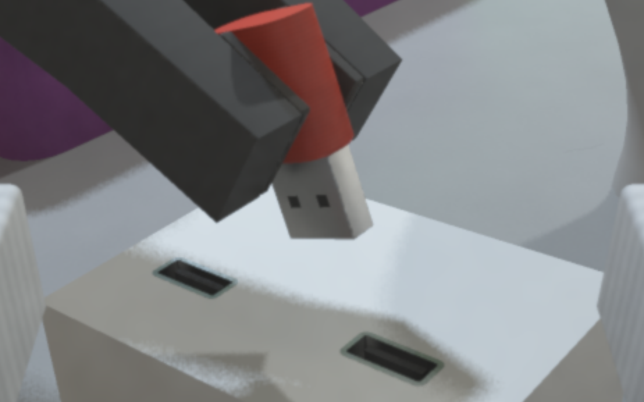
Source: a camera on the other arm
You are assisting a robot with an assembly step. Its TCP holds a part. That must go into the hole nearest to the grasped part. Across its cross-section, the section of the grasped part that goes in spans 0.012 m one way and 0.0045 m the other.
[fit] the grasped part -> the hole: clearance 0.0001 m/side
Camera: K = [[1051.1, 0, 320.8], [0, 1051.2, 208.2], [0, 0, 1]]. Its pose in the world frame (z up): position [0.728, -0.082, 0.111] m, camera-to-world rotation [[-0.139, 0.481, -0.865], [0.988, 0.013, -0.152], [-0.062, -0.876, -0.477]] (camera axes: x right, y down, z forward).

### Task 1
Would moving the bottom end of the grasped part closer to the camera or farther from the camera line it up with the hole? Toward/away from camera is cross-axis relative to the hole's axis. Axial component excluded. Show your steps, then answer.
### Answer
Tip at [331, 233], hole at [391, 358]
Gap along the axis ≈ 14.9 mm
Pushed straight in, it lands at [337, 323]
Its miss has a component of 36.8 px farther from the camera
Scale that way ≈ 4.26 px/mm
Offset = 36.8 / 4.26 = 8.6 mm
So: closer
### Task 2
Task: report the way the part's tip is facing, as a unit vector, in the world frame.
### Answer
[0.14, 0.26, -0.95]
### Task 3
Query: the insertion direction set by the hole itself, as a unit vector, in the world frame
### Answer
[0.00, 0.00, -1.00]
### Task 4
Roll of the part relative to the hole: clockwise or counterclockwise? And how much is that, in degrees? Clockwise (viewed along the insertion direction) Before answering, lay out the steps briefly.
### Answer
Across its tip, its midline runs from [321, 240] to [341, 225]
Matched to the hole, that would run from [321, 240] to [341, 225]
So it's rolled about 0°
So: 0°
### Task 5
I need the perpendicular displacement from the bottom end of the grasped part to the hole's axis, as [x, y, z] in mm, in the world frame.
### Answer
[7.6, 8.3, 0.0]
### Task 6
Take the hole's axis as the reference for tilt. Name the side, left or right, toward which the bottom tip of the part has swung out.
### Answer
right
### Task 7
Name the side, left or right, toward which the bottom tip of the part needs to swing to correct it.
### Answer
left
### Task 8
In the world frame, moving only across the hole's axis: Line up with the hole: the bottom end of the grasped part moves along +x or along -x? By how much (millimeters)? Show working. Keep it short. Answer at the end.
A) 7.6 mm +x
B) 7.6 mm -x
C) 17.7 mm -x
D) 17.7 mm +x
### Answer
Move right ≈ 7.2 mm, along [-0.13, 0.99, 0.00]
Move farther from the camera ≈ -8.6 mm, along [-0.99, -0.13, 0.00]
x: 7.2 × -0.13 + -8.6 × -0.99 = 7.6 mm
So: A
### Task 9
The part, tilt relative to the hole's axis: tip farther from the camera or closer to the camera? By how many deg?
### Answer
closer, 10°
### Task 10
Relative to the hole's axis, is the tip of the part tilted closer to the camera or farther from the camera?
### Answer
closer
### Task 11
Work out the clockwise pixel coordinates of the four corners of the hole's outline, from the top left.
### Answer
[344, 351], [365, 334], [439, 364], [419, 383]
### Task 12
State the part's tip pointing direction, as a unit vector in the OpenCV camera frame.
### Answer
[0.30, 0.91, 0.29]
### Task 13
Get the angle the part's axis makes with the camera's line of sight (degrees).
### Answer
71°
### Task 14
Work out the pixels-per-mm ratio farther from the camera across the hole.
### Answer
4.5
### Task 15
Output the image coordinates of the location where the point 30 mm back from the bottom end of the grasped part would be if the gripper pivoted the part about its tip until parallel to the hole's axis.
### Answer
[317, 19]
